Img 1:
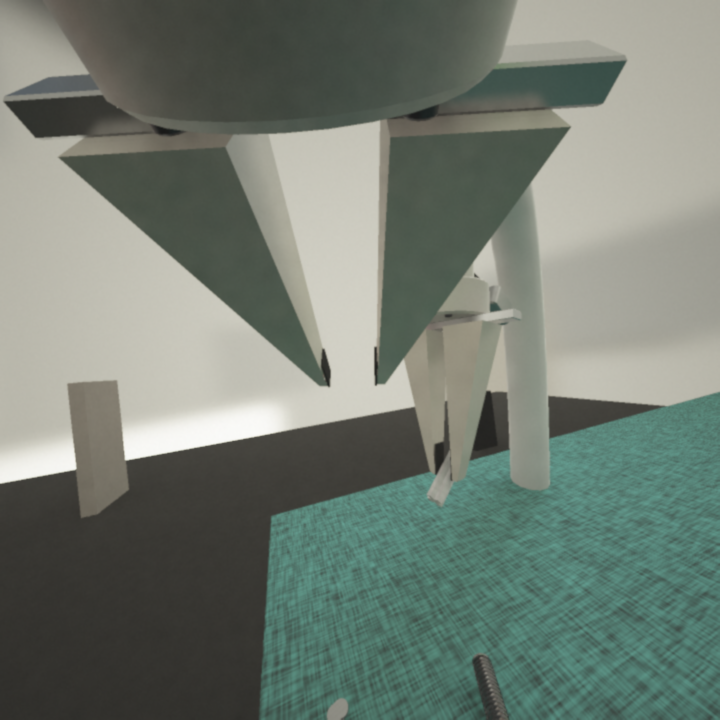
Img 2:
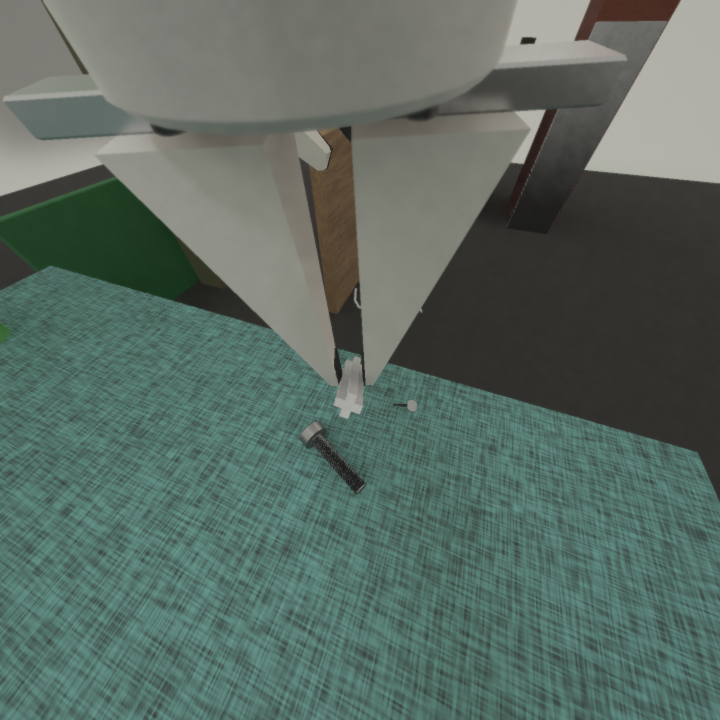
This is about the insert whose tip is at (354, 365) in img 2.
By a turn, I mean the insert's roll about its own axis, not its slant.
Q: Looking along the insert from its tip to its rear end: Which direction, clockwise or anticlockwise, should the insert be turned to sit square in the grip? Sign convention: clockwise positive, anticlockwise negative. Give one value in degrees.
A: 22
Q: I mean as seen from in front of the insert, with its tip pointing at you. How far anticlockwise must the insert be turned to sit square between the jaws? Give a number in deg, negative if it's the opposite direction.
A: -22
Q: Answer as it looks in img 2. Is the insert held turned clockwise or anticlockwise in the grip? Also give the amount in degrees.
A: Clockwise, 22 degrees
